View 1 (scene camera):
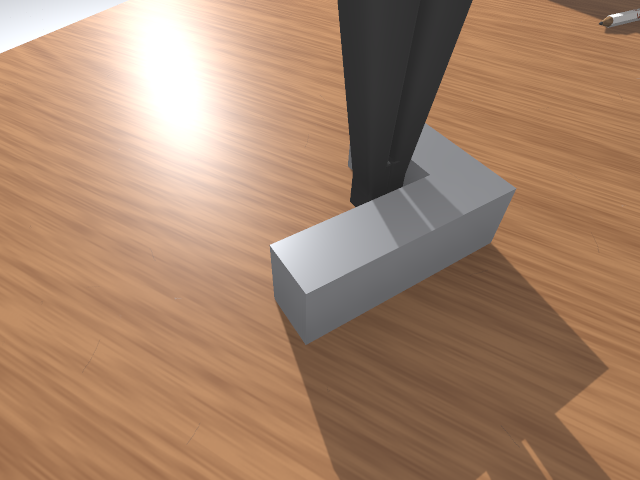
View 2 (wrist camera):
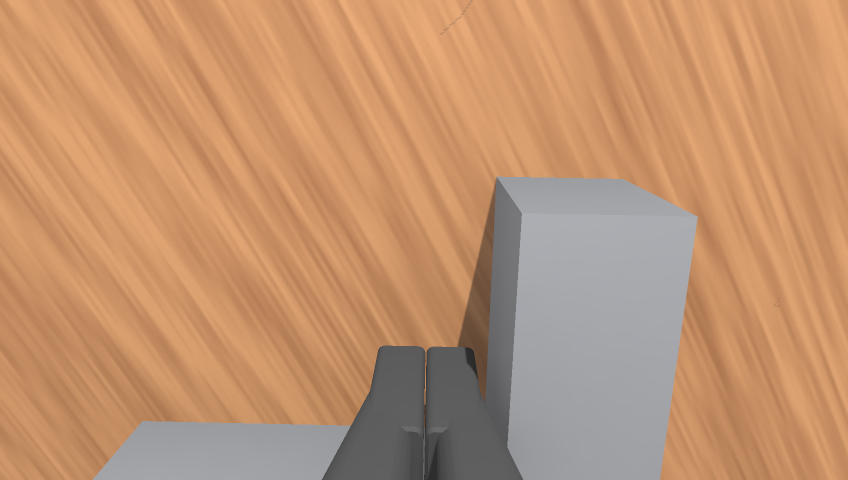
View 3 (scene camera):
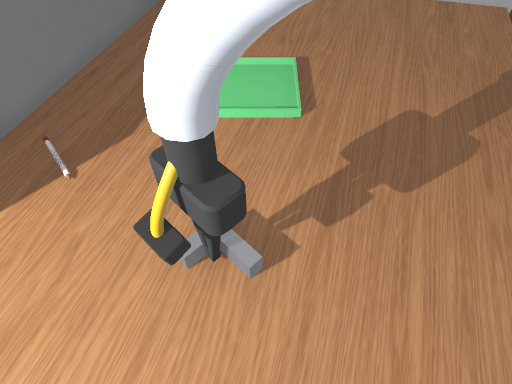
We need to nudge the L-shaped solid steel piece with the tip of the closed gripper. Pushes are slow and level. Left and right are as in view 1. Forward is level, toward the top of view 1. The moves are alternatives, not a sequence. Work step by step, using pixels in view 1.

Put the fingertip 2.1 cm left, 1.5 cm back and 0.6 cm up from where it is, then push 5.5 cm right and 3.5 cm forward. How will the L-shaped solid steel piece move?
Center of mass: [398, 210]
Path: [327, 216] to [443, 166]
Looking along the push, its line passes 1.3 cm left of the center of mass.
Pushing on the left turns it clockwise.
Answer: It slides, and turns clockwise by about 15° (seen from above).

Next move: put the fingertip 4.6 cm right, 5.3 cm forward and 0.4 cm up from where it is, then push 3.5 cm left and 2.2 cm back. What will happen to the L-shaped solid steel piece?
Center of mass: [398, 210]
Path: [452, 131] to [391, 155]
Looking along the push, its line passes 3.5 cm right of the center of mass.
Pushing on the right turns it counterclockwise.
Answer: It slides, and turns counterclockwise by about 15° (seen from above).
